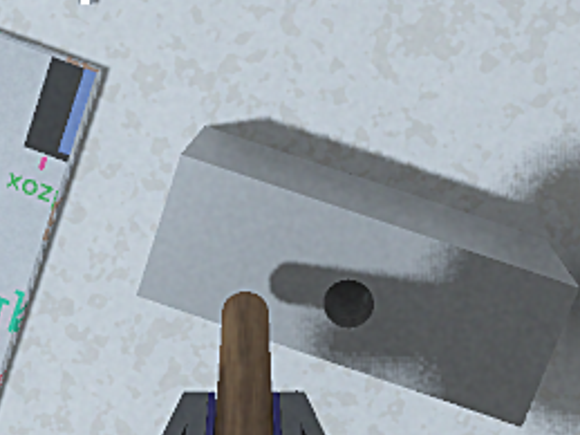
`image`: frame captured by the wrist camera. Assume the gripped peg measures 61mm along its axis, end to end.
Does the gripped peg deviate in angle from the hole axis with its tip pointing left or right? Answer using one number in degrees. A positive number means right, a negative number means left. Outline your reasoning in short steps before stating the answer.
Tip at [245, 313]
30 mm back along its center line: [244, 400]
If it were straight, that would be at [225, 382]
The difference has a component of 21.1 px right
At about 7.6 px/mm, that's 21.1 / 7.6 = 2.8 mm
Its back end leans asin(2.8 / 30) = 5° that way, so its tip points left
So: -5
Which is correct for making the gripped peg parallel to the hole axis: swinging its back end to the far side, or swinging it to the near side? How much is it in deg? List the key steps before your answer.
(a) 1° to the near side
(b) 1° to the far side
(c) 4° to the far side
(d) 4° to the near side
Tip at [245, 313]
30 mm back along its center line: [244, 400]
If it were straight, that would be at [225, 382]
The difference has a component of 15.9 px to the far side
At about 7.15 px/mm, that's 15.9 / 7.15 = 2.2 mm
Its back end leans asin(2.2 / 30) = 4° that way, so its tip points to the near side
So: d
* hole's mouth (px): [348, 303]
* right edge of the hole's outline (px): [373, 307]
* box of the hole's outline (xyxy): [323, 279, 373, 328]
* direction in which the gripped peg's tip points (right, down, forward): [0.04, -0.28, 0.96]
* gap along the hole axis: 16.0 mm
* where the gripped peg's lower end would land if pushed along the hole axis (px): [253, 284]
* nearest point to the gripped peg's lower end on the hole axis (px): [348, 334]
